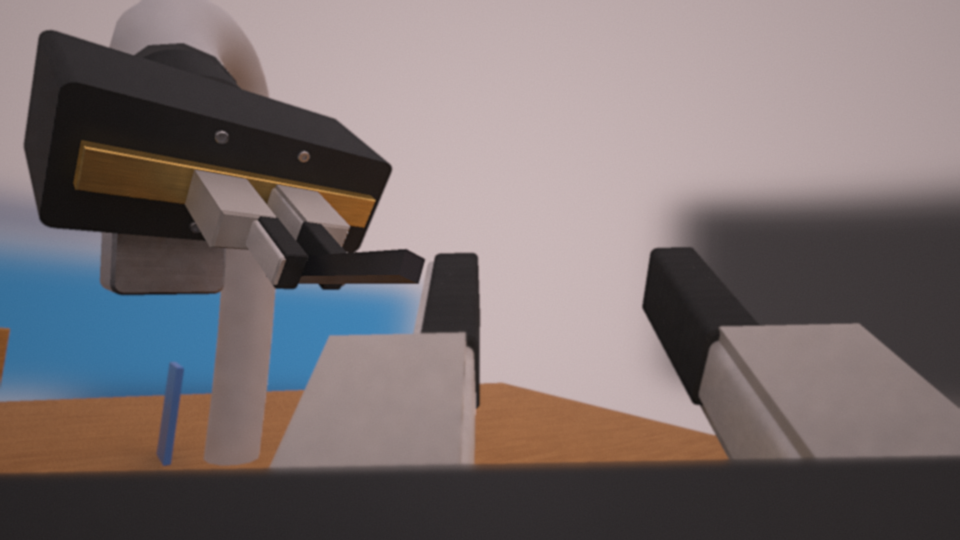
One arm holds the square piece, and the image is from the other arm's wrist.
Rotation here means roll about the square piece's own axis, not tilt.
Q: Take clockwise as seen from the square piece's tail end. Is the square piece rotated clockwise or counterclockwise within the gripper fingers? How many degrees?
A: 18 degrees counterclockwise
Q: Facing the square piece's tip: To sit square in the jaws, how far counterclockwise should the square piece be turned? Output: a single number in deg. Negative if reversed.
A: 18
